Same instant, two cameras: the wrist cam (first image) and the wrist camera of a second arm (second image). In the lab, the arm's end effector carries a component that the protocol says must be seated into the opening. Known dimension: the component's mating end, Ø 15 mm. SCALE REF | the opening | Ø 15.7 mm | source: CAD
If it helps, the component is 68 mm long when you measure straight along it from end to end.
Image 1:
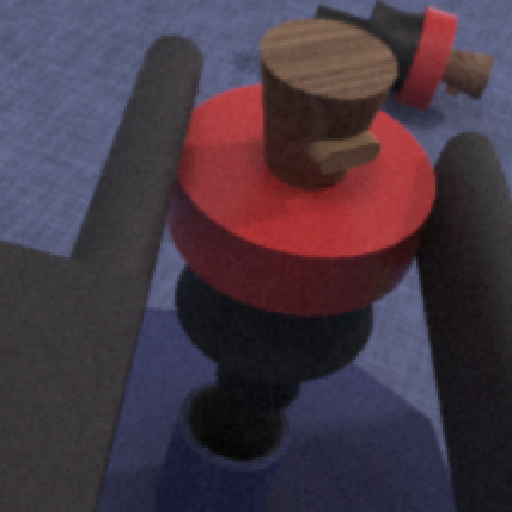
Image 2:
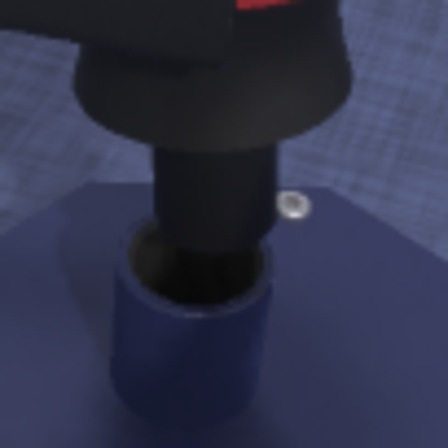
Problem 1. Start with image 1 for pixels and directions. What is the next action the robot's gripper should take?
Tilt the component's top 5° right and 7° to the far side, pivoting on its tip. Move the component 1.3 mm left and 2.4 mm to the near side. Then guide it straight in.

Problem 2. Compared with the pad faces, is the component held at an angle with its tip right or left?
right
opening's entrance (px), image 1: (236, 421)
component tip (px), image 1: (258, 380)
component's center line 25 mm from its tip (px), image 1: (279, 283)
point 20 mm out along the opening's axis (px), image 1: (264, 342)
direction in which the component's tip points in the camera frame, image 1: [-0.17, 0.76, 0.63]
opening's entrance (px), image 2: (195, 257)
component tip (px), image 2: (216, 218)
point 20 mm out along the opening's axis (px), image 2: (207, 138)
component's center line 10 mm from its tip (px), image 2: (214, 150)
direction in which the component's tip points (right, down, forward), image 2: [0.07, 0.87, 0.49]
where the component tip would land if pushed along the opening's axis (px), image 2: (211, 269)
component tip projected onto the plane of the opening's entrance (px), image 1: (246, 414)

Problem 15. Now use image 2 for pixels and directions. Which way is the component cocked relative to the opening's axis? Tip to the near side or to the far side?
near side
